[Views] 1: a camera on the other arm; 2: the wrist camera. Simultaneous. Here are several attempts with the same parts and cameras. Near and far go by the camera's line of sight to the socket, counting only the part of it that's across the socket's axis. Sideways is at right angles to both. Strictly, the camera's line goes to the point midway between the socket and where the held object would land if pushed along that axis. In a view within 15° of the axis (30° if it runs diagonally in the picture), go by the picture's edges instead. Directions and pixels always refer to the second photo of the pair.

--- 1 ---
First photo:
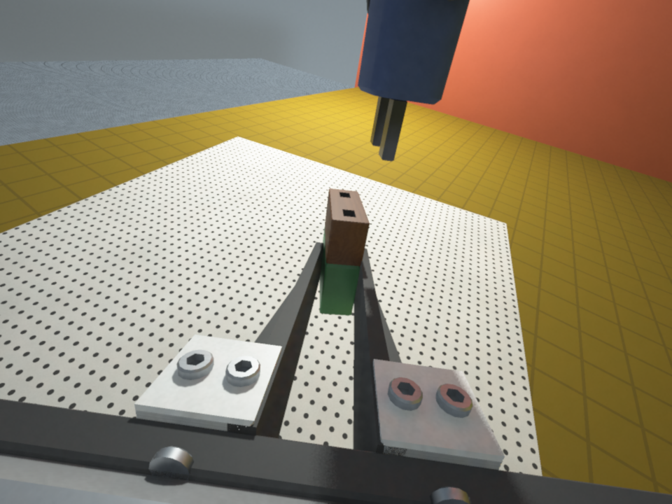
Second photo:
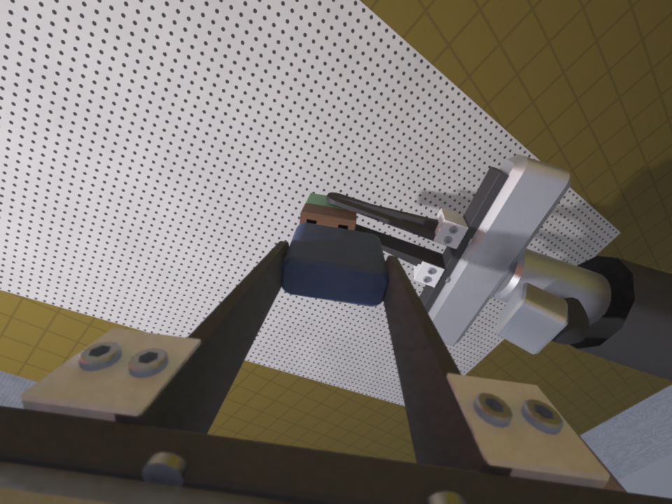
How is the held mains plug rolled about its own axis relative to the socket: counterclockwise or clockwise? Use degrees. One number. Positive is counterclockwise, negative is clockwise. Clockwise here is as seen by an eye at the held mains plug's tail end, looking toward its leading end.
-1.0
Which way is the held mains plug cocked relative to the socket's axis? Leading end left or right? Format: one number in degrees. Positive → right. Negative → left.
-2.2
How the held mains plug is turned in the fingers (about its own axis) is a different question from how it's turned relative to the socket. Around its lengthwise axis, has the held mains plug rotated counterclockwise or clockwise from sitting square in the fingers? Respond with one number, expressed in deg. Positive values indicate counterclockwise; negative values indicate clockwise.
-2.9
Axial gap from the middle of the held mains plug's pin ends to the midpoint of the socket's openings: 23 mm

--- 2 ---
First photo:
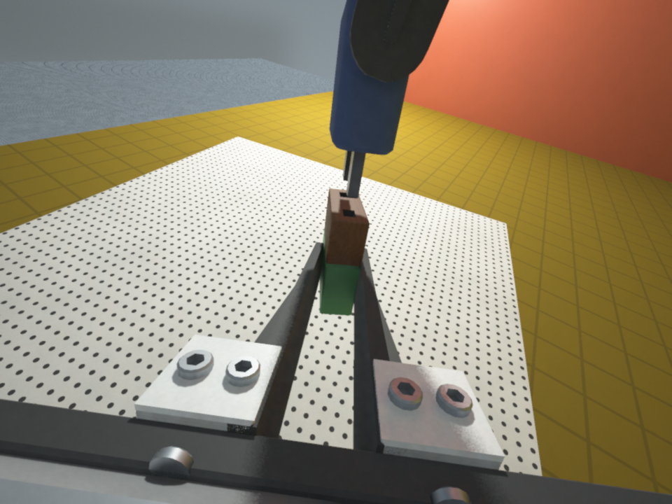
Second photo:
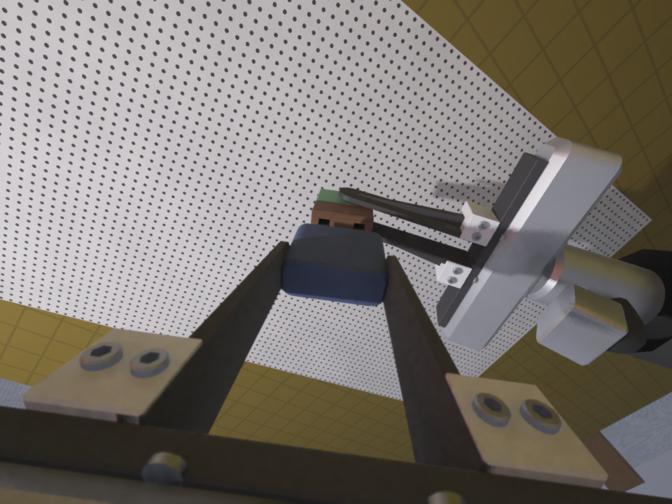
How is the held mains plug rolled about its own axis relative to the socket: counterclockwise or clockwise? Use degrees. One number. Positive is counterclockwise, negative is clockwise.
0.0
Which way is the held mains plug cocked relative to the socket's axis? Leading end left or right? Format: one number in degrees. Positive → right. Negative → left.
0.0
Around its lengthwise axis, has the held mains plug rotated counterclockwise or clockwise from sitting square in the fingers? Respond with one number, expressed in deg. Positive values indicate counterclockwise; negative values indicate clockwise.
0.0
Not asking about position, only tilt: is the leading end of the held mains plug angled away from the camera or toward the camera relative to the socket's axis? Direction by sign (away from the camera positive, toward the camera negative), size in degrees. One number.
0.0
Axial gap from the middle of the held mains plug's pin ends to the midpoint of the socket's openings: 7 mm

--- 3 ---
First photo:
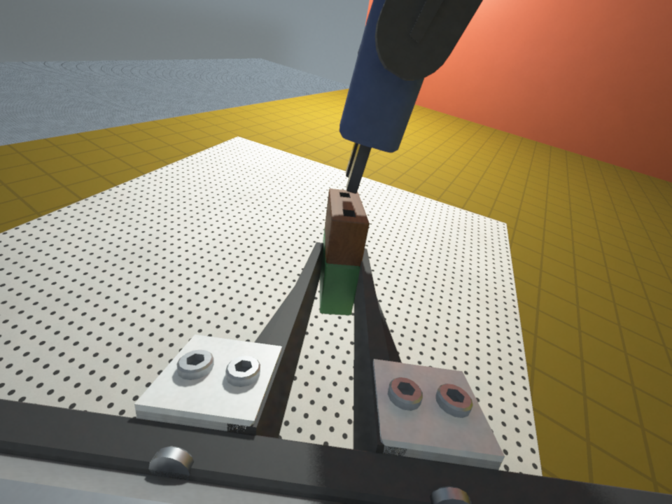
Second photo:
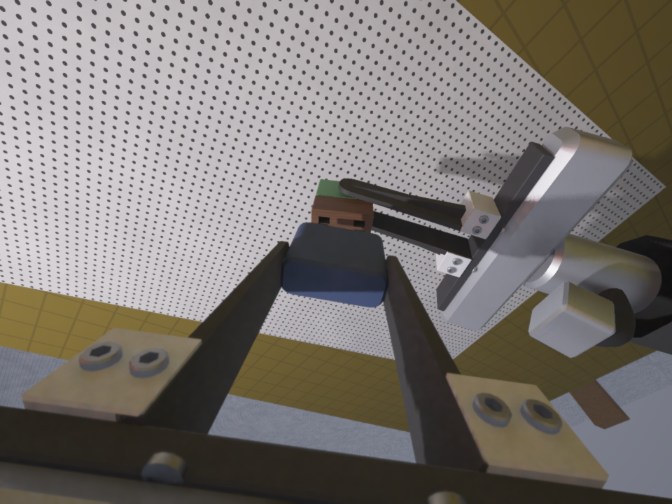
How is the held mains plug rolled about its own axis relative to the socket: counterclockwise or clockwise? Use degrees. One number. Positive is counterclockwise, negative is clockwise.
-3.9
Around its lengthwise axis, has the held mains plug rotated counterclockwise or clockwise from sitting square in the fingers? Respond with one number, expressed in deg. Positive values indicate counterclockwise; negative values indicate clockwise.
-2.6
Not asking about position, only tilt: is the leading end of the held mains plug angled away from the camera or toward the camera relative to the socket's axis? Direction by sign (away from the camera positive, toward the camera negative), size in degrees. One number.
8.5
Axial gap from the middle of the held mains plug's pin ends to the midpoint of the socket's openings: 9 mm

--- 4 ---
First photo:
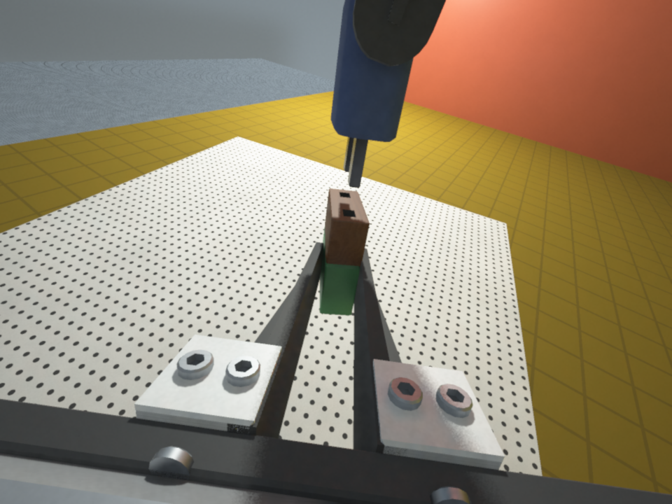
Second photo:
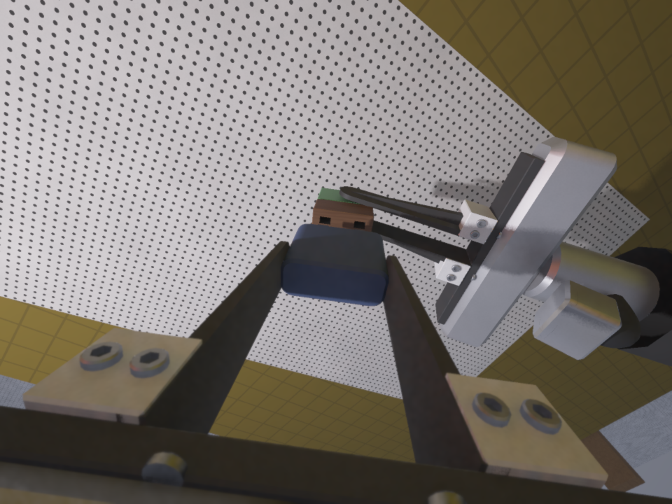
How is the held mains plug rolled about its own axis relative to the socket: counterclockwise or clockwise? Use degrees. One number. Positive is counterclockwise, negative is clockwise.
0.0
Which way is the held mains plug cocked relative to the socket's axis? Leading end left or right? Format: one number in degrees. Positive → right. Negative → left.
0.2
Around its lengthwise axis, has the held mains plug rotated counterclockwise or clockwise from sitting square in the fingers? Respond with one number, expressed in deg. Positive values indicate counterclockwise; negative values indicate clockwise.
0.0
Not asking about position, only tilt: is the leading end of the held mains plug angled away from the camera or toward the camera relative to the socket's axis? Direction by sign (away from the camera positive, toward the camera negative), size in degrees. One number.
0.4
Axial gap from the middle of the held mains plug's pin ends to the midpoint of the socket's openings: 11 mm

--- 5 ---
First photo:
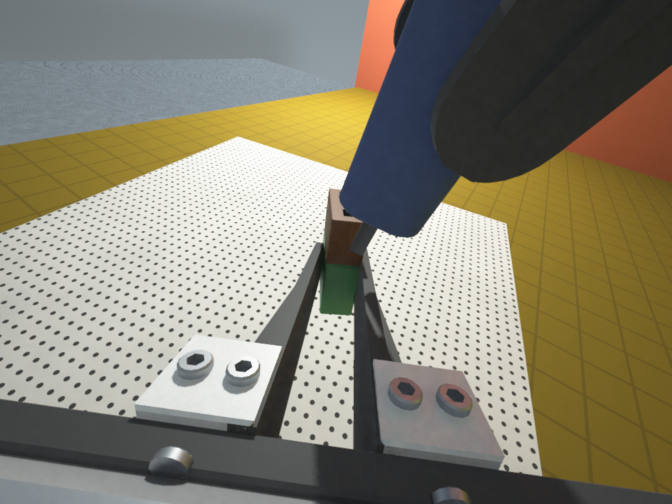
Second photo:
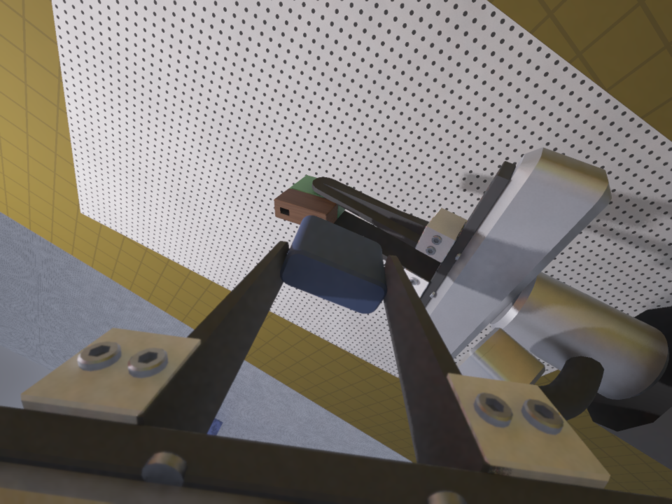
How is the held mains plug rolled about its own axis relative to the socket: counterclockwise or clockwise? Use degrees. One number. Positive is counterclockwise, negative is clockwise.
-17.2
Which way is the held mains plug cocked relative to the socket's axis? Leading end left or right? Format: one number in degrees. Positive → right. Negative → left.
-10.6
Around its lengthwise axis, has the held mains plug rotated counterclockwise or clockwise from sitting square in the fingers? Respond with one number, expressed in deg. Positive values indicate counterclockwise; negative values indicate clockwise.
-17.2
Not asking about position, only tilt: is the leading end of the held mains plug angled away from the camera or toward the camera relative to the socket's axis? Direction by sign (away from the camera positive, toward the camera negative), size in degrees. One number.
18.6
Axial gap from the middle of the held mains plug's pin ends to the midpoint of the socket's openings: 5 mm
